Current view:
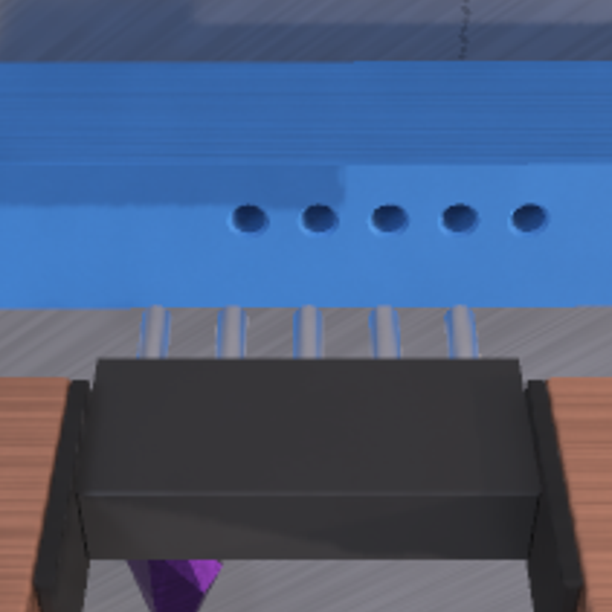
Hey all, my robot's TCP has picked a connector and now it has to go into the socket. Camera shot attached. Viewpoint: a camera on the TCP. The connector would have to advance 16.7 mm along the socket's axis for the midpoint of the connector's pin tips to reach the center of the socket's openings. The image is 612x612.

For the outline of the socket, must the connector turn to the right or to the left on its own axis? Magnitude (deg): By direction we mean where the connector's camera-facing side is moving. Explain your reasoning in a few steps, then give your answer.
Across its leading end, its midline runs from (142, 317) to (473, 317)
Matched to the socket, that would run from (142, 317) to (473, 317)
So it's rolled about 0°
=> 0°
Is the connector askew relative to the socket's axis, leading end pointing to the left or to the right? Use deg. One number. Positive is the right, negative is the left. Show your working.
Leading end at (308, 317)
30 mm back along its center line: (308, 523)
If it were straight, that would be at (309, 531)
The difference has a component of 1.1 px to the left
At about 11.02 px/mm, that's 1.1 / 11.02 = 0.1 mm
Its back end leans asin(0.1 / 30) = 0° that way
=> 0
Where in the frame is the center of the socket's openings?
(388, 221)
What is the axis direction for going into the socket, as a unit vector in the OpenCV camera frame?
[-0.01, -0.73, 0.68]
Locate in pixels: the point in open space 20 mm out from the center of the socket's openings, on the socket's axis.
(397, 336)
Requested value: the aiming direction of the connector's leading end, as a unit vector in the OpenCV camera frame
[0.00, -0.71, 0.71]
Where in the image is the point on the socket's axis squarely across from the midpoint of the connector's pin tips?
(395, 316)
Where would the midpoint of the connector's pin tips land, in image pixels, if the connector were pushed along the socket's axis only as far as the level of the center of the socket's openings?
(307, 222)
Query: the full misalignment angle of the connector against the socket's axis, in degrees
2°
